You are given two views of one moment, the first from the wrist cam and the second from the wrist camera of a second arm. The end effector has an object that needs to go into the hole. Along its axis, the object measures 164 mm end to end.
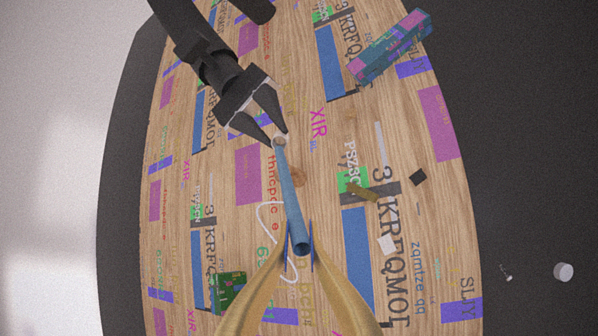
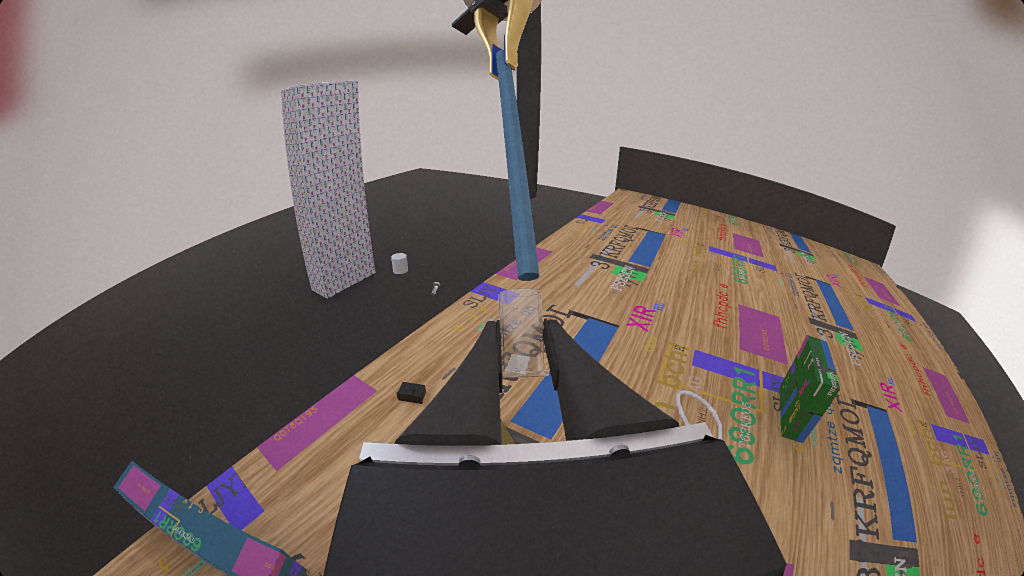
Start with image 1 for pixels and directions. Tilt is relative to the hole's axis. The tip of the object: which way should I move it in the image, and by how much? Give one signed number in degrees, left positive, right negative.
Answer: -8°
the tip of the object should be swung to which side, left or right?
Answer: right
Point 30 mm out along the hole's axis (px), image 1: (276, 148)
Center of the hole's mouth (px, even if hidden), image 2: (519, 293)
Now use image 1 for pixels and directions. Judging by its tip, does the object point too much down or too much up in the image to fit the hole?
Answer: up
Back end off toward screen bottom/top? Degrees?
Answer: Toward screen bottom, 4°
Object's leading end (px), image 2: (528, 276)
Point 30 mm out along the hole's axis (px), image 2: (517, 223)
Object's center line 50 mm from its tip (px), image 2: (518, 181)
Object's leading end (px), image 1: (278, 150)
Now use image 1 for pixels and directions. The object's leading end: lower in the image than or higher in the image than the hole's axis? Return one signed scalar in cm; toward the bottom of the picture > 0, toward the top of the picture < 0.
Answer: +0.59
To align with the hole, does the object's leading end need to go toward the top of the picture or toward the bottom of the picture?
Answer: Up
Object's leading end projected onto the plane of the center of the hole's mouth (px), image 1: (279, 148)
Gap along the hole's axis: 0.77 cm
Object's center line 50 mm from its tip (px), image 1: (282, 166)
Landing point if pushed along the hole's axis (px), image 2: (529, 294)
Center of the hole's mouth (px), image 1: (279, 142)
